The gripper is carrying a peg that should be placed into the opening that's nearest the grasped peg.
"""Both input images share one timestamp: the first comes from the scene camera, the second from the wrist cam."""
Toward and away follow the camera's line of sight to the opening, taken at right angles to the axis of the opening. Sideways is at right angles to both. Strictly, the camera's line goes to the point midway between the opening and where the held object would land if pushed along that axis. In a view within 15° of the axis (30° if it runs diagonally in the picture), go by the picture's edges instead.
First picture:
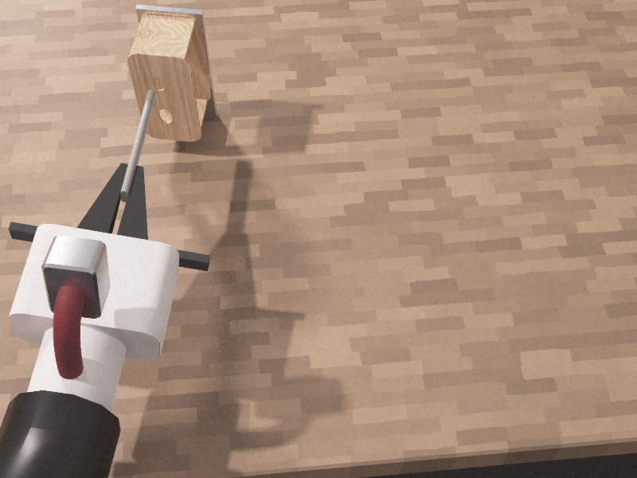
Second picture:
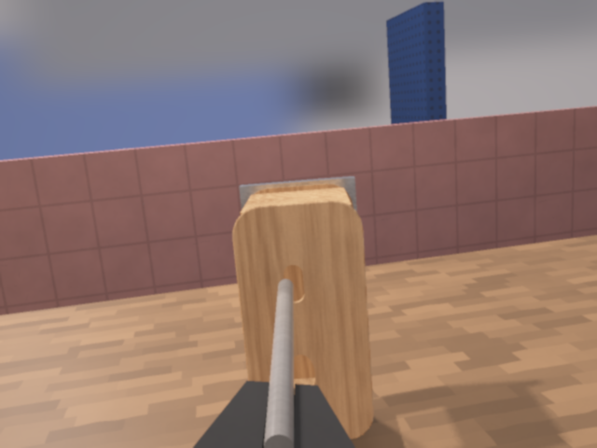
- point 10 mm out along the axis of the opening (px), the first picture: (155, 94)
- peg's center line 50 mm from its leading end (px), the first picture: (137, 148)
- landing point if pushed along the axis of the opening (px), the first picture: (154, 84)
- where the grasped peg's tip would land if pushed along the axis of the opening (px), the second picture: (286, 286)
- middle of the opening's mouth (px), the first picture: (158, 84)
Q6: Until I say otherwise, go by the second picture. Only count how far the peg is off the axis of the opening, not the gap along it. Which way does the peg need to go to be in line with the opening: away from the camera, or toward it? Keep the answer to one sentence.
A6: It needs to go toward the camera.
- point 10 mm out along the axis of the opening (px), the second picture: (293, 293)
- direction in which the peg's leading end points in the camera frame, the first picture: [0.08, -0.82, 0.56]
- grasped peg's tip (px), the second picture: (285, 296)
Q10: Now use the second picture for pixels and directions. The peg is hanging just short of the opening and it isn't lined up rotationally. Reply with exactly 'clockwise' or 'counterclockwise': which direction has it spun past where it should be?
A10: clockwise
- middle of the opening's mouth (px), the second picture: (293, 284)
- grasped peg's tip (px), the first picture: (151, 95)
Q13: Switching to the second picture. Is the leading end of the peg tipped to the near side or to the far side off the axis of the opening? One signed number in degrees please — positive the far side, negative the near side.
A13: +1
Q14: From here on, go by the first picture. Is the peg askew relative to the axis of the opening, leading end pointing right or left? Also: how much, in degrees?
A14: left, 1°
